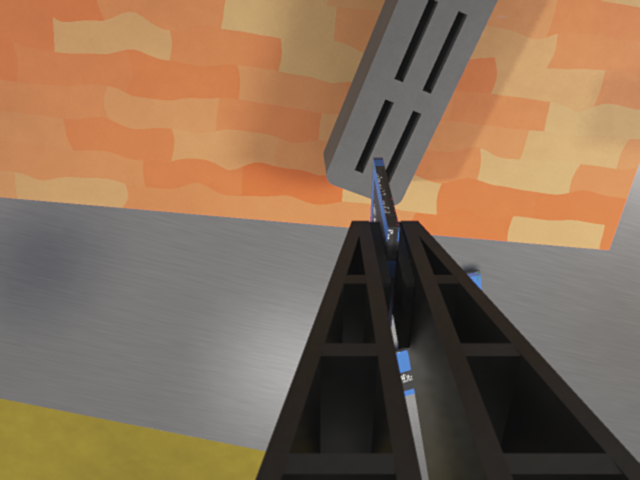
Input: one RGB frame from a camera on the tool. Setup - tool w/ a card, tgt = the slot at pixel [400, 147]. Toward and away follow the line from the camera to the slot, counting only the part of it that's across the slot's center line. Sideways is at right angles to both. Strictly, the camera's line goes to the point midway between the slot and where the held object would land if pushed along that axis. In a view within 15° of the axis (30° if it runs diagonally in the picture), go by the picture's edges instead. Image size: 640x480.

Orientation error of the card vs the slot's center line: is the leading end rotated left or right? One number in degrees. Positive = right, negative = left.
4
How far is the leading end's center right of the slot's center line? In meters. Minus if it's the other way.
-0.0128
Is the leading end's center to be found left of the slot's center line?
yes
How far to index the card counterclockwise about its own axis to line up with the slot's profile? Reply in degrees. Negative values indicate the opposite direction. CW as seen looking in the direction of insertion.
-22
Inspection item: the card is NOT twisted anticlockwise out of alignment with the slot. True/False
False
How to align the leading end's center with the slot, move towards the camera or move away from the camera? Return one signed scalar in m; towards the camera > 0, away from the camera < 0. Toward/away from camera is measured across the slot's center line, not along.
-0.0094
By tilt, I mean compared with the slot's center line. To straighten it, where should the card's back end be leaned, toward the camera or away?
It should be leaned toward the camera.
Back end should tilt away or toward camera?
toward
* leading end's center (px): (375, 205)
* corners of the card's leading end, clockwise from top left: (373, 157), (382, 157), (377, 249), (368, 249)
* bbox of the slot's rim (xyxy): [381, 110, 421, 183]
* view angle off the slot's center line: 18°
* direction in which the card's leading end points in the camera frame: [0.00, -0.51, 0.86]
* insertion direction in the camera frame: [-0.04, -0.42, 0.91]
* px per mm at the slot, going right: 3.1
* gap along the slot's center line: 0.0582 m
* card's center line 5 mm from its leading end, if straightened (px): (378, 213)
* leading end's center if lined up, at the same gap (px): (441, 214)
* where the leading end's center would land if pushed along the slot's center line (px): (353, 140)
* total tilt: 6°
